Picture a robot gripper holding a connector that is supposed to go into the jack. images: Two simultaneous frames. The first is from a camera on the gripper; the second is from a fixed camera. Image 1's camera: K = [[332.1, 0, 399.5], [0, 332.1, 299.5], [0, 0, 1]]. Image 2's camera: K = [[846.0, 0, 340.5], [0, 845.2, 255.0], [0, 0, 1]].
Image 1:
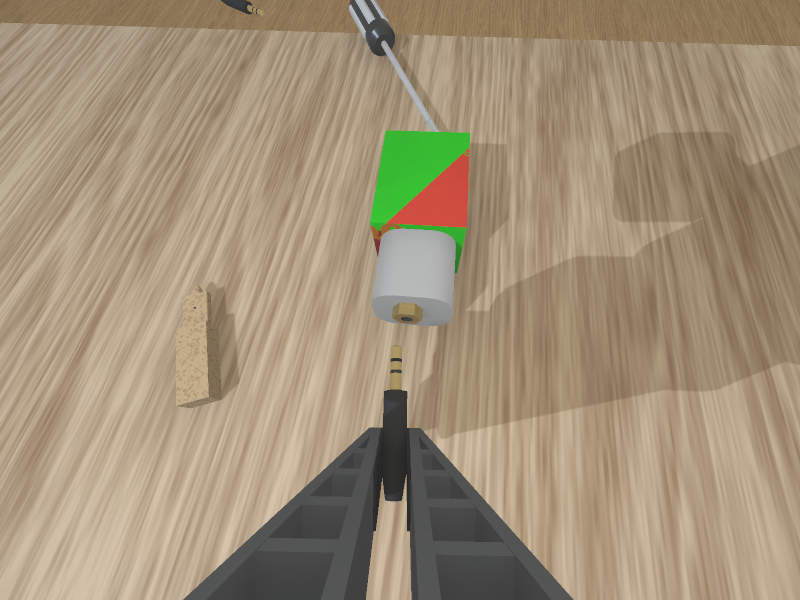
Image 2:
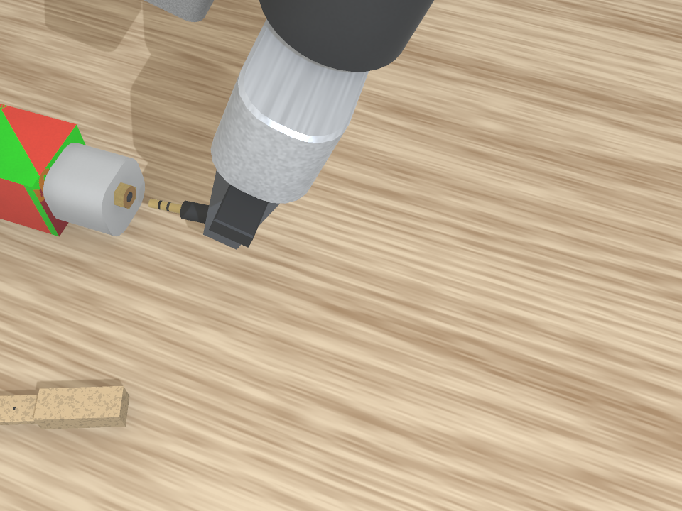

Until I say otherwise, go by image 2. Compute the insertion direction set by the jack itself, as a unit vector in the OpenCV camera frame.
[-0.94, -0.27, 0.23]
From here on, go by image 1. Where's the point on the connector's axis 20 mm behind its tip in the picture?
[395, 412]
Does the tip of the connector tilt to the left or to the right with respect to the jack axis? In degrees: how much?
Left, 5°
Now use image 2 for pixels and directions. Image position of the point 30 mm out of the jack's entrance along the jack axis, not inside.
[199, 217]
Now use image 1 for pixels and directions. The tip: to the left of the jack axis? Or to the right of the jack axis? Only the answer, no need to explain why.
Left
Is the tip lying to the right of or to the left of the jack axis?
Left
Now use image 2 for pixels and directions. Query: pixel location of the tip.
[149, 202]
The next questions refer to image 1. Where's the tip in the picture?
[396, 346]
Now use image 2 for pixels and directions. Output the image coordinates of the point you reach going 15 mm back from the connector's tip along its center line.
[186, 210]
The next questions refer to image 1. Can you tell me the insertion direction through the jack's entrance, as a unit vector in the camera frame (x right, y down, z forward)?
[0.11, -0.91, 0.39]
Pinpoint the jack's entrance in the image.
[406, 319]
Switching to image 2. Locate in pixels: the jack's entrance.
[129, 197]
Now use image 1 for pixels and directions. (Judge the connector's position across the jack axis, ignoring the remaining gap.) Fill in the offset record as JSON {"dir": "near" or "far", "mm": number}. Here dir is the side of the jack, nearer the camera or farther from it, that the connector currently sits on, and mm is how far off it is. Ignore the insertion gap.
{"dir": "near", "mm": 3.3}
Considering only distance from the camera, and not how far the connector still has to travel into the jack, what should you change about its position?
Move it farther from the camera
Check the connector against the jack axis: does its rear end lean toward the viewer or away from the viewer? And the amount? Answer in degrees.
0°
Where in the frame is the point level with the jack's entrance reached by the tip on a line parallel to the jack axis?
[400, 314]
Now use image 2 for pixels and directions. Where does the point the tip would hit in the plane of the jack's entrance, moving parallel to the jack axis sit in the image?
[124, 195]
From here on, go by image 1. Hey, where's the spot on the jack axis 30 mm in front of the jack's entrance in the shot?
[397, 411]
